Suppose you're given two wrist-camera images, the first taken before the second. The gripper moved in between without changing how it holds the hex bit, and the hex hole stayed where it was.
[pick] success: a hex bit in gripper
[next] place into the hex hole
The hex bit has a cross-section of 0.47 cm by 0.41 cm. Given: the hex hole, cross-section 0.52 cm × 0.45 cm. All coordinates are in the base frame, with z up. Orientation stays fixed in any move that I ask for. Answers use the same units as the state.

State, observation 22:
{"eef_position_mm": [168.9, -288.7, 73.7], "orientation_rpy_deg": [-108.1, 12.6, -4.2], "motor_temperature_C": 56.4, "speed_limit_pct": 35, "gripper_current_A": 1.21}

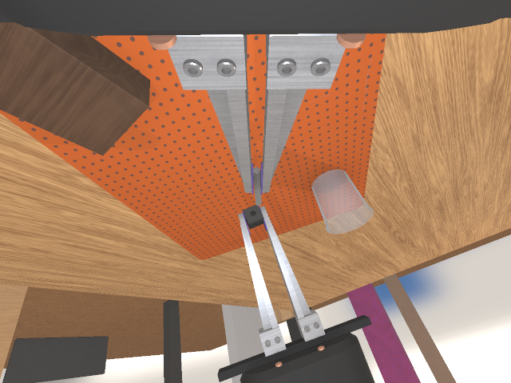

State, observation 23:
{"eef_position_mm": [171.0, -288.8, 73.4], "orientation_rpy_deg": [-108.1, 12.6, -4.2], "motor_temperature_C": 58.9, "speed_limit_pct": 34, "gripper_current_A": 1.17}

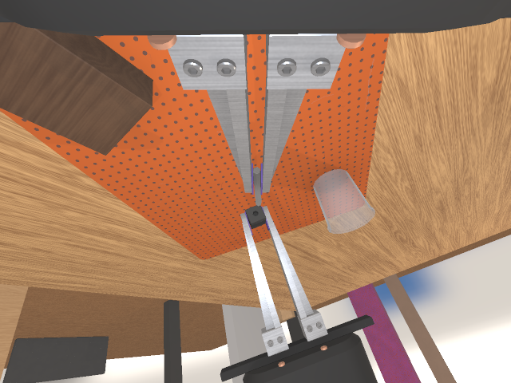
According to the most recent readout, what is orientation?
[-108.1, 12.6, -4.2]
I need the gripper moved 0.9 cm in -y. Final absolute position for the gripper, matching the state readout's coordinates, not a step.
[171.0, -297.8, 73.4]
